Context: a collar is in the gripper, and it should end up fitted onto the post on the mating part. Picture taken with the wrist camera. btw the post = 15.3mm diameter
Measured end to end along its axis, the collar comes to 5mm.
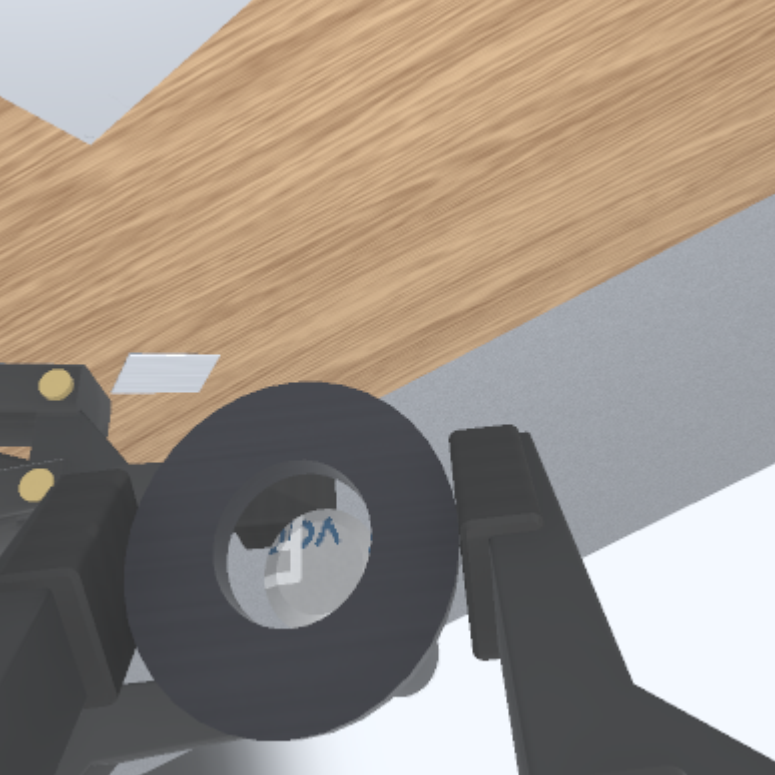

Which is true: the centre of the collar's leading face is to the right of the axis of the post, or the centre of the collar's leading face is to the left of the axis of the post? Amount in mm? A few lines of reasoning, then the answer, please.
Leading end at [302, 549], post at [319, 566]
Gap along the axis ≈ 19.3 mm
Pushed straight on, it lands at [330, 579]
Its miss has a component of 11.5 px to the right
Scale that way ≈ 7.75 px/mm
Offset = 11.5 / 7.75 = 1.5 mm
Answer: Right, 1.5 mm

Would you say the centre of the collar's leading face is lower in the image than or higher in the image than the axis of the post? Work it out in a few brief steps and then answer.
Leading end at [302, 549], post at [319, 566]
Gap along the axis ≈ 19.3 mm
Pushed straight on, it lands at [330, 579]
Its miss has a component of 12.8 px toward the bottom of the picture
Scale that way ≈ 8.49 px/mm
Offset = 12.8 / 8.49 = 1.5 mm
Answer: Lower

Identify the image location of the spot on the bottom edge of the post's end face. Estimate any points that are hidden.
[316, 615]

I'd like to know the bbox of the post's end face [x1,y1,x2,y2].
[276, 521, 362, 615]

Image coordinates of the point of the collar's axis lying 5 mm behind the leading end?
[292, 540]

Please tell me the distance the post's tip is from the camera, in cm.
10.9 cm

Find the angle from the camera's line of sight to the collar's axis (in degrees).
15°

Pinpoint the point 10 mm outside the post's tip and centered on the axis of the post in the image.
[305, 551]

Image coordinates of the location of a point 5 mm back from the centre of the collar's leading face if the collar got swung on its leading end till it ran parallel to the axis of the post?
[292, 540]
